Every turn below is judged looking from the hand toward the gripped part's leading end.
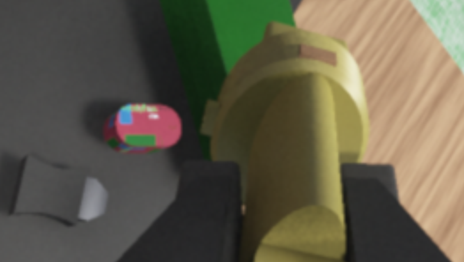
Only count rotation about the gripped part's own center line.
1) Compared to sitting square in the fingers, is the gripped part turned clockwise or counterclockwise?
clockwise
